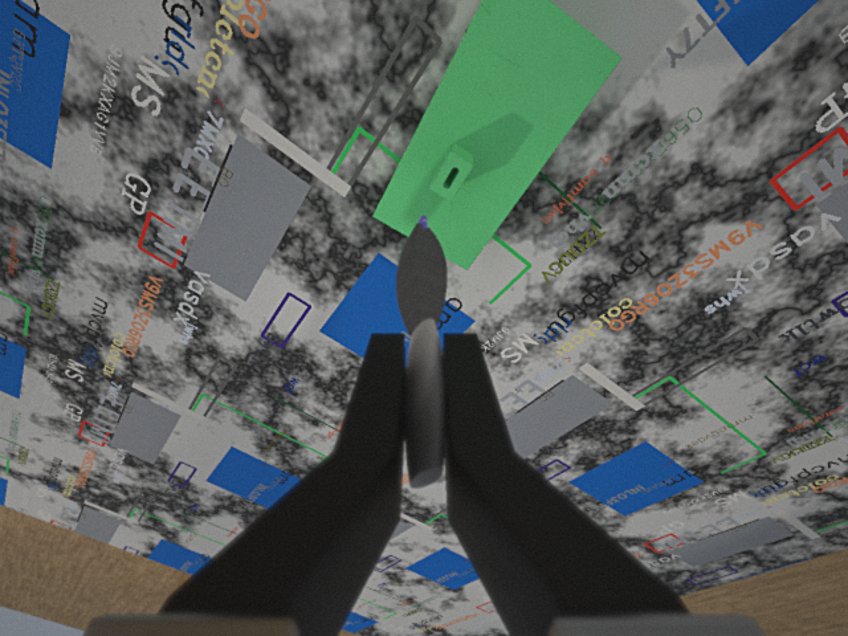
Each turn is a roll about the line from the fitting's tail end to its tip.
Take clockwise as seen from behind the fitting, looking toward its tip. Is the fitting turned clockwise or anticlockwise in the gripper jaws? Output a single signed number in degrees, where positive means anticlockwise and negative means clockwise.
-28
